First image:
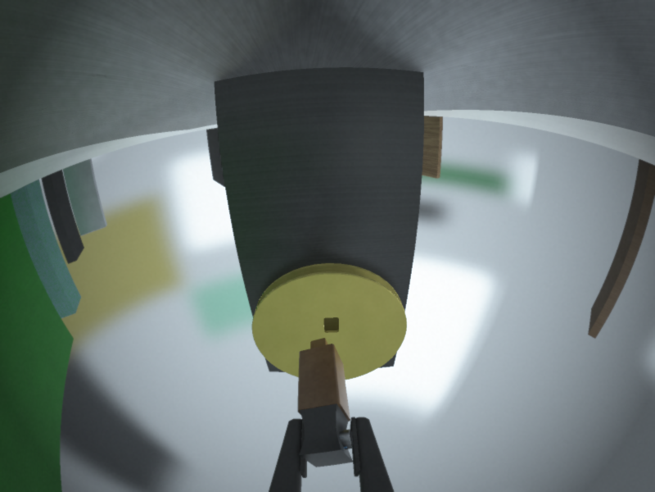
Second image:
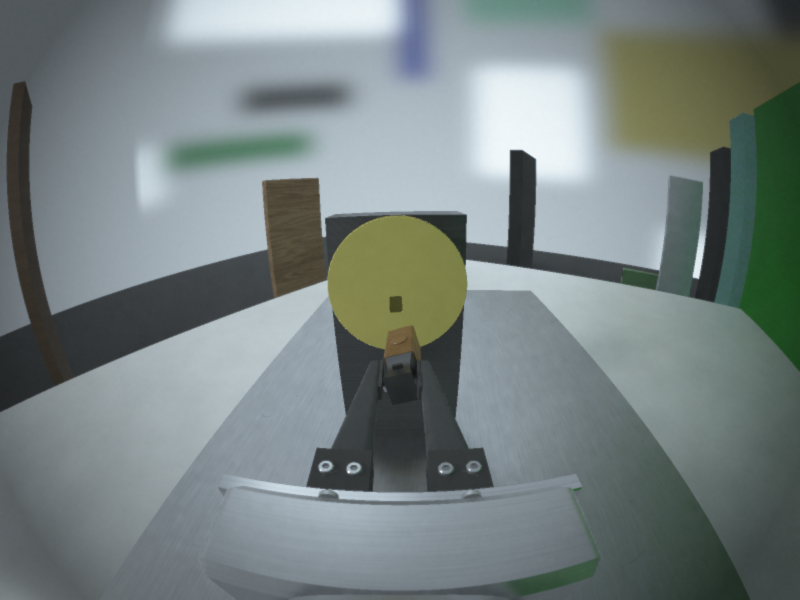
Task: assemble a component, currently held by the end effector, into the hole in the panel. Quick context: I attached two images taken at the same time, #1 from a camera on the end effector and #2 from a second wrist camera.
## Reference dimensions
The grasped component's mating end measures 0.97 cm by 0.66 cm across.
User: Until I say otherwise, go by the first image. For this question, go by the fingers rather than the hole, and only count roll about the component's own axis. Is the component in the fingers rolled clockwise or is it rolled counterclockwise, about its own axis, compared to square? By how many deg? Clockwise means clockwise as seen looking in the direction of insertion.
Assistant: 17° counterclockwise

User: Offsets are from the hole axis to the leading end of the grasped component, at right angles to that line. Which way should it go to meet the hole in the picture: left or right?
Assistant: Right

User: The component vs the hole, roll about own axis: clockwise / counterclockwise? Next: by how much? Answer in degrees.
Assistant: 15° counterclockwise

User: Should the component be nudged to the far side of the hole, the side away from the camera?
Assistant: Yes

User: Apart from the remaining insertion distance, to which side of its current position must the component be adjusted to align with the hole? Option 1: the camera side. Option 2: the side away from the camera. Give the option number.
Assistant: 2

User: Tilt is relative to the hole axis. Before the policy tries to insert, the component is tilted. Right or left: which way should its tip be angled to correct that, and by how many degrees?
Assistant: Right, 2 degrees

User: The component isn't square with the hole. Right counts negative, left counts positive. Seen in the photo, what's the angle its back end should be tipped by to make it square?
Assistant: 2°

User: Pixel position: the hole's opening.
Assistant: (331, 325)

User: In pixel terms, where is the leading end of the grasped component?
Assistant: (321, 346)

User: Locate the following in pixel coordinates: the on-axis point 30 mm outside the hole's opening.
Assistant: (333, 372)

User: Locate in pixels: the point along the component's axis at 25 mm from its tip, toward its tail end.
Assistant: (323, 395)

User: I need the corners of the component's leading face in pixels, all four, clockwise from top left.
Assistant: (310, 341), (324, 337), (331, 351), (317, 354)

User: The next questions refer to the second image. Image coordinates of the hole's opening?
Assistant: (395, 304)

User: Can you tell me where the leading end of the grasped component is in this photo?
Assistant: (404, 334)

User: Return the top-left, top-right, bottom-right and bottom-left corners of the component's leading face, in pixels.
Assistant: (396, 328), (407, 325), (412, 340), (401, 342)

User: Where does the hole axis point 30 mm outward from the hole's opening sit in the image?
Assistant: (395, 324)

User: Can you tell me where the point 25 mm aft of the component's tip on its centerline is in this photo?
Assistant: (403, 358)

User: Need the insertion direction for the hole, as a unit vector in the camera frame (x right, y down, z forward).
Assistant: [0.00, -0.33, 0.94]

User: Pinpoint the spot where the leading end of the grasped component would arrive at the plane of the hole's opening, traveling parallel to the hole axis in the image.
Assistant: (404, 318)

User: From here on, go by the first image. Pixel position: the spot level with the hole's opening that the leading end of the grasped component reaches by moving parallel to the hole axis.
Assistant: (321, 312)

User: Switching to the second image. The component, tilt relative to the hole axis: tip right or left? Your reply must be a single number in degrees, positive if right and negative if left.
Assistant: 2

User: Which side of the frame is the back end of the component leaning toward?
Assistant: Left
